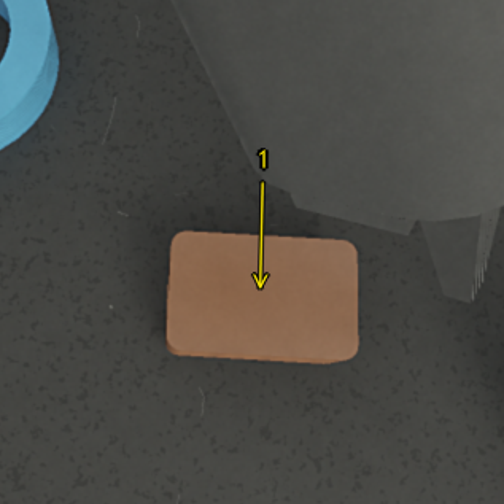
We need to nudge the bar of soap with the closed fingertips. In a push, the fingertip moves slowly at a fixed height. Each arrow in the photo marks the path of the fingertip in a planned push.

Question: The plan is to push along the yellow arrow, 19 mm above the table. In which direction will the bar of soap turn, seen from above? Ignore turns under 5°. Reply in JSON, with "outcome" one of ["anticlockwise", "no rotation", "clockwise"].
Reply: {"outcome": "no rotation"}
